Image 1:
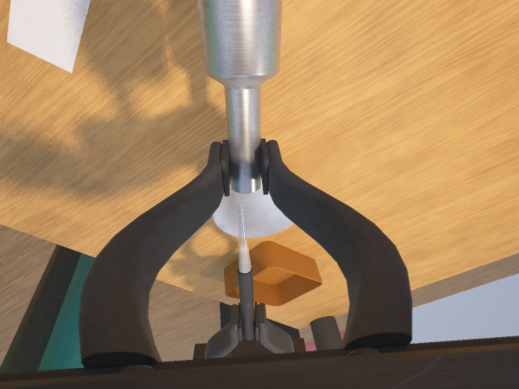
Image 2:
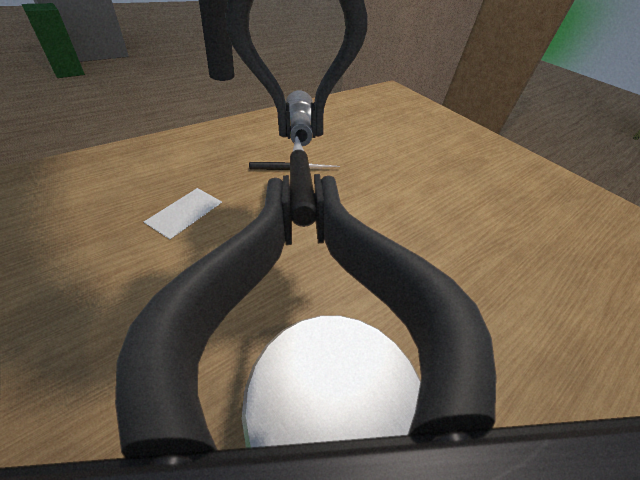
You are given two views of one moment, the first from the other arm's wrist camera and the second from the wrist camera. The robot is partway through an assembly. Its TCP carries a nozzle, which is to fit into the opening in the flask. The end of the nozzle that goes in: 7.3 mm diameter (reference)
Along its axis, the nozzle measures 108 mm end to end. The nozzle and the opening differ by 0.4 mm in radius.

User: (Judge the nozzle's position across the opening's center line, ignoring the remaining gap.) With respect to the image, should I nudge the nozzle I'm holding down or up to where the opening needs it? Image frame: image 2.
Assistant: down
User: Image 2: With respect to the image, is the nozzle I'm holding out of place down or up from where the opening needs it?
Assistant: up
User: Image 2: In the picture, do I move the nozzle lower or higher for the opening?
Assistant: Move it lower in the picture.
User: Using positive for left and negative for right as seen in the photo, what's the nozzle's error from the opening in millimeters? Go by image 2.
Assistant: +2.9 mm
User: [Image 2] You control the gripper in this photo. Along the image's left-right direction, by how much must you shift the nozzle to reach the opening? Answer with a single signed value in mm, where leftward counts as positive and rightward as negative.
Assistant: -2.9 mm
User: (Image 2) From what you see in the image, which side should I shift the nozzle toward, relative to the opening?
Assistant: The right
